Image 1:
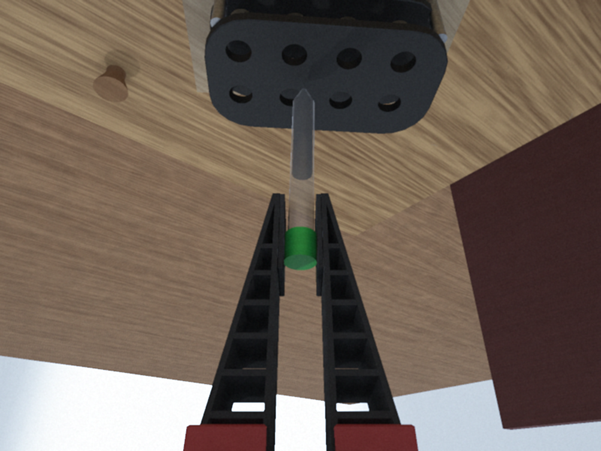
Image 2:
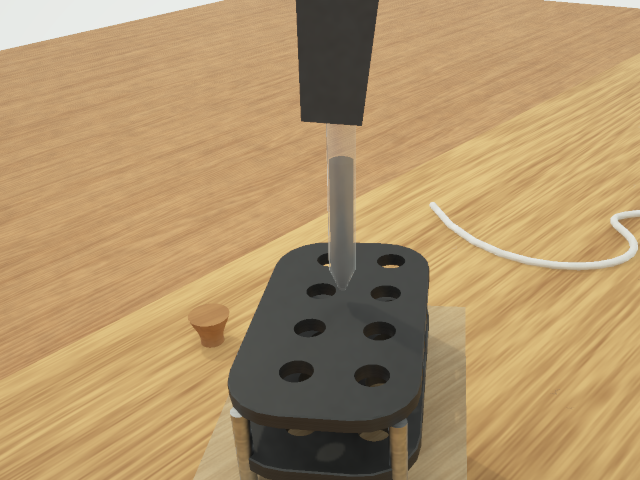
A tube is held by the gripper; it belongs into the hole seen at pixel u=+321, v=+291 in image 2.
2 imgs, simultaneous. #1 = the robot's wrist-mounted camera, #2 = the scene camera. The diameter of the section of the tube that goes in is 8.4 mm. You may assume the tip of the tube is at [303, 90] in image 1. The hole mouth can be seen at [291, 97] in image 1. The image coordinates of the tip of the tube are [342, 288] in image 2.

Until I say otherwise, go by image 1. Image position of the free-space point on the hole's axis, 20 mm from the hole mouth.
[290, 133]
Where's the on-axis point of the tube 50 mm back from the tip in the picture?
[301, 189]
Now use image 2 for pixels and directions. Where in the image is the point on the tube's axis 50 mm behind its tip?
[340, 138]
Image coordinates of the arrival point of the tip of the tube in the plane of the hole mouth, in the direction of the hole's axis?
[343, 299]
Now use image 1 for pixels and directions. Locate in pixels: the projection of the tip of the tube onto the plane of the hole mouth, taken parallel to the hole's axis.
[303, 83]
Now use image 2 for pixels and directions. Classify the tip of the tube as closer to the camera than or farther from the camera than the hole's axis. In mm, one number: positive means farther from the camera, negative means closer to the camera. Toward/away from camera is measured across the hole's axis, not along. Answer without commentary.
-6.1
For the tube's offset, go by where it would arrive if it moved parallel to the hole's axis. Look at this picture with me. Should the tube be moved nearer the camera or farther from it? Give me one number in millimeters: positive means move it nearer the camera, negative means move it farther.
-6.1 mm
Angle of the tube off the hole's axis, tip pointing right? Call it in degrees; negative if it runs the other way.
-2
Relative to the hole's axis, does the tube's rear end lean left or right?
Right
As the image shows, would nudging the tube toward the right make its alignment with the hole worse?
Yes
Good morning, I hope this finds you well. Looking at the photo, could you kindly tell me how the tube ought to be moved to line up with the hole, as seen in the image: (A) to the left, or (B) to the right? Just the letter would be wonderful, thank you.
A
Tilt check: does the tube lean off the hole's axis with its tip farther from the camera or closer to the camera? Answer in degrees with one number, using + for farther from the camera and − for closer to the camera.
-1
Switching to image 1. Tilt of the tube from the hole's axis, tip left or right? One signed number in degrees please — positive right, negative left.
1
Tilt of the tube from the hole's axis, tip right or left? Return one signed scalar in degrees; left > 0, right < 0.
-1
